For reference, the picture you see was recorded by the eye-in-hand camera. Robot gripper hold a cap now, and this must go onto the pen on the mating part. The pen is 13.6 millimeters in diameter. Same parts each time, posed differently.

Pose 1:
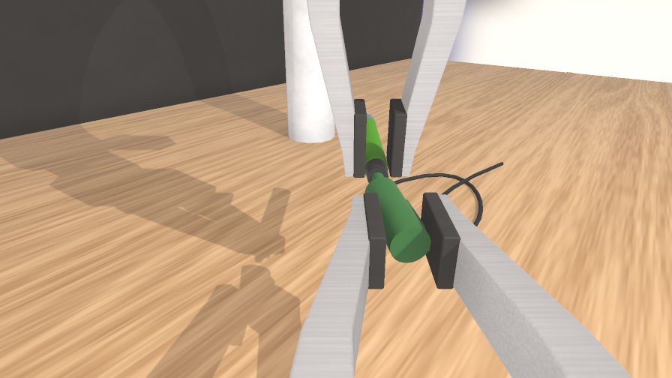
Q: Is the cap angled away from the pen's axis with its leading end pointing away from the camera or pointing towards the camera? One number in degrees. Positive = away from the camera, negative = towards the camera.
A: -3.5
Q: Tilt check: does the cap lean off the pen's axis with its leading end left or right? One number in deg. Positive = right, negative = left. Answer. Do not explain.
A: -8.5
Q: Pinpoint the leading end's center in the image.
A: (380, 191)
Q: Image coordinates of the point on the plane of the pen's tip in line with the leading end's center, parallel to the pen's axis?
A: (379, 184)

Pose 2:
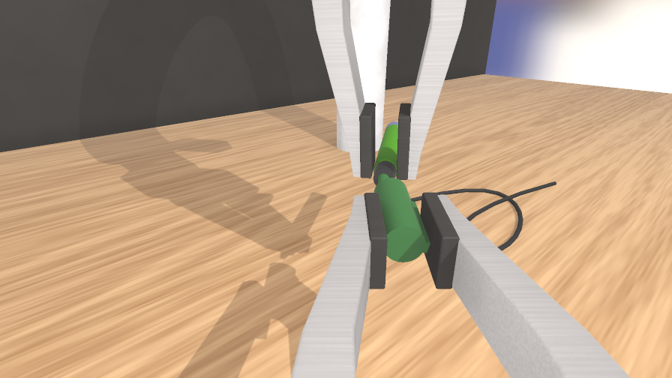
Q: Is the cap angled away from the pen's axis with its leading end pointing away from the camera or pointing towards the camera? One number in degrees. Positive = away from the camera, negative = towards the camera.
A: -1.1
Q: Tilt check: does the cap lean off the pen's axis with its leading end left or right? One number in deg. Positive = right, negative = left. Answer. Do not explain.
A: -10.5
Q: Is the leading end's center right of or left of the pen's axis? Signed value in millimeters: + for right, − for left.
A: 5.2
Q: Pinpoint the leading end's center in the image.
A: (390, 192)
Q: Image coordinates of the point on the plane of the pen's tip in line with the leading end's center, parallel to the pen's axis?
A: (391, 183)

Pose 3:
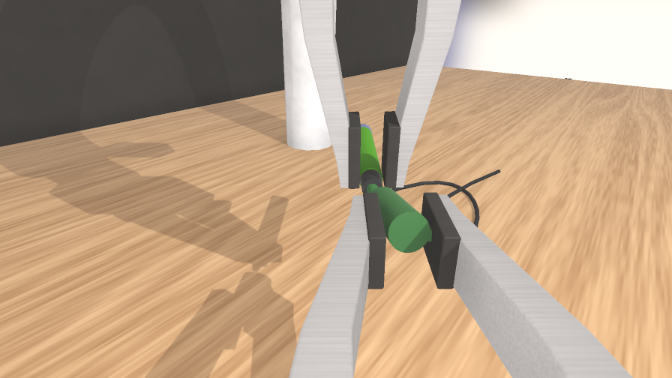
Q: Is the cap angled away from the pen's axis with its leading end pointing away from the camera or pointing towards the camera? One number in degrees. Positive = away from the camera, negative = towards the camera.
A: 10.5
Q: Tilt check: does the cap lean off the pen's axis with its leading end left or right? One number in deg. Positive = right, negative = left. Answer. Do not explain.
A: -9.3
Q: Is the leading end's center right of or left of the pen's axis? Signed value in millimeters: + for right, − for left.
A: 4.0
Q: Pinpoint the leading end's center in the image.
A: (382, 202)
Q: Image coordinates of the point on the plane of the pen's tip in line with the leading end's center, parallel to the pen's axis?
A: (380, 195)

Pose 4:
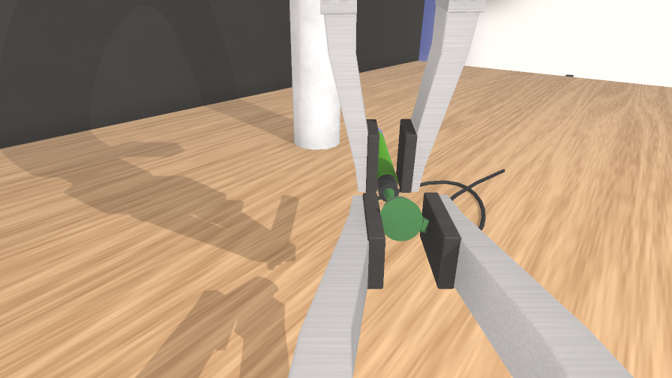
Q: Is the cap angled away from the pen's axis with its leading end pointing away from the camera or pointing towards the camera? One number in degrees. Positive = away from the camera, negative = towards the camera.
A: 26.5
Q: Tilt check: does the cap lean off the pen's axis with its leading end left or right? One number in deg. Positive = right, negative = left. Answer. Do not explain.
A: 0.3
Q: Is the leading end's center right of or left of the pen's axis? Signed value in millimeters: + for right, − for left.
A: 2.6
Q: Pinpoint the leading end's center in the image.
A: (398, 212)
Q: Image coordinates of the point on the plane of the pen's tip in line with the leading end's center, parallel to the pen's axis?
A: (394, 196)

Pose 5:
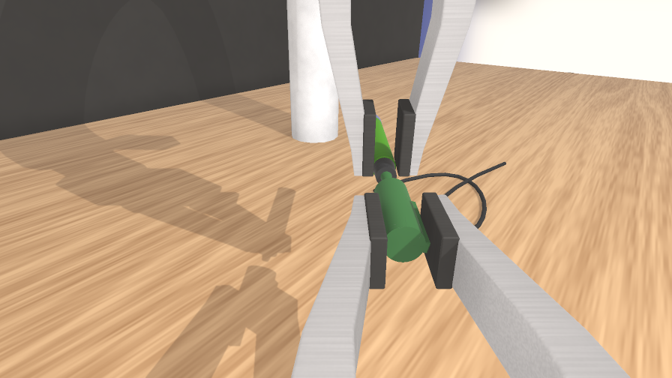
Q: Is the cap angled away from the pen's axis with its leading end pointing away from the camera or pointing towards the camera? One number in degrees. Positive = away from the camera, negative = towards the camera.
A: 0.0
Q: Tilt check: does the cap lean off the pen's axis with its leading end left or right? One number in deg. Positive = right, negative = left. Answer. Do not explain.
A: 0.0
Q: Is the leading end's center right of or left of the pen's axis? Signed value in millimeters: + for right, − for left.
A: 0.0
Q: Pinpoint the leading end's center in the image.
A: (390, 192)
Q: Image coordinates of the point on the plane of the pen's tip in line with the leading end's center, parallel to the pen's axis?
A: (387, 183)

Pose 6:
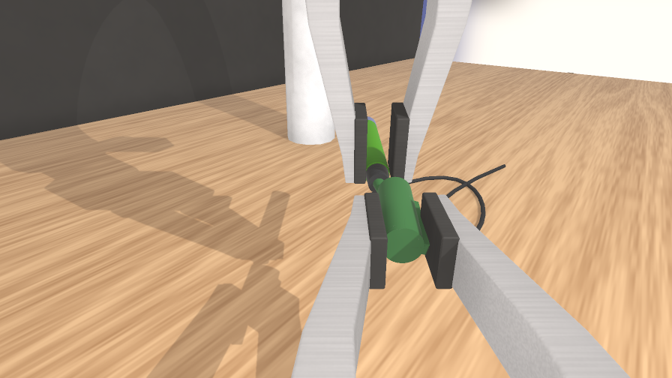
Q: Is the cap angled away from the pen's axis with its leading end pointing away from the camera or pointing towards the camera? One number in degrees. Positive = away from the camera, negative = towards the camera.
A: -0.7
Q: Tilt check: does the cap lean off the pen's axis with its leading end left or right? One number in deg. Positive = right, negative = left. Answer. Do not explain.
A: 3.3
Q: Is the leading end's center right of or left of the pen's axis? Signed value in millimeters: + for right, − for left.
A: 7.0
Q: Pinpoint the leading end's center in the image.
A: (394, 191)
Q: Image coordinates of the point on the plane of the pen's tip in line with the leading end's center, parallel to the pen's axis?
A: (394, 191)

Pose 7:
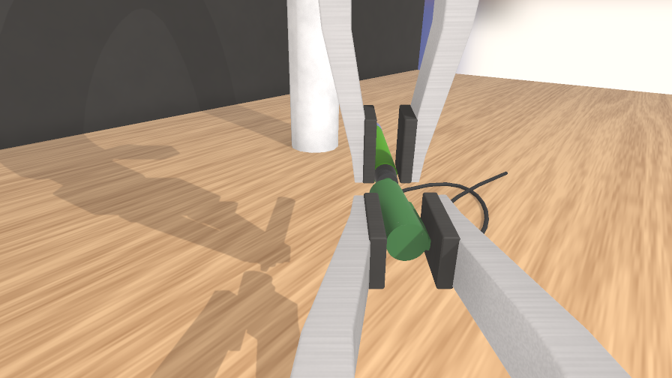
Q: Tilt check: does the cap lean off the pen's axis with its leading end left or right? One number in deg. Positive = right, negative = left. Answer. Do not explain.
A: -4.5
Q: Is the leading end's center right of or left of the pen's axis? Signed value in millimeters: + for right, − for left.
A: -2.7
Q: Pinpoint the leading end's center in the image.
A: (385, 194)
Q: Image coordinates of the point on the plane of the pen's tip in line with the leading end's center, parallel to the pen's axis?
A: (384, 189)

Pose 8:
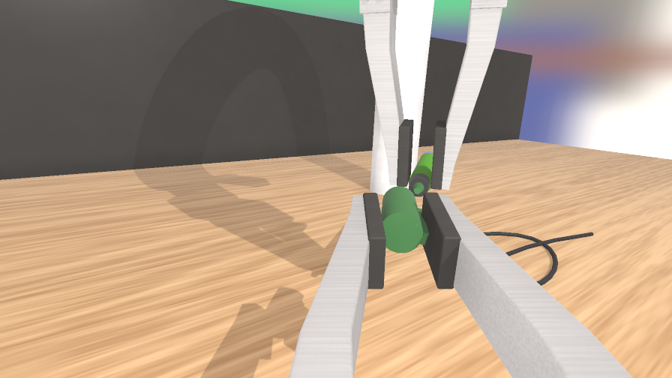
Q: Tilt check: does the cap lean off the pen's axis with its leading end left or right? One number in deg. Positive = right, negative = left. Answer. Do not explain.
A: -8.2
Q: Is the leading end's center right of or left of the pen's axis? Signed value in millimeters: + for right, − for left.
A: -7.3
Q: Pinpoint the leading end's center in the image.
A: (399, 202)
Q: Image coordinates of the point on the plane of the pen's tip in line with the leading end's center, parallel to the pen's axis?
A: (405, 189)
